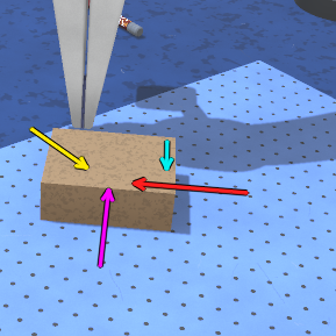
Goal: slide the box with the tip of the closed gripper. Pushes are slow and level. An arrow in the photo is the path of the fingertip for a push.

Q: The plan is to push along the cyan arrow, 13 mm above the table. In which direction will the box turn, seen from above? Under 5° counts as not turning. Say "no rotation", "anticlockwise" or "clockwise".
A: clockwise
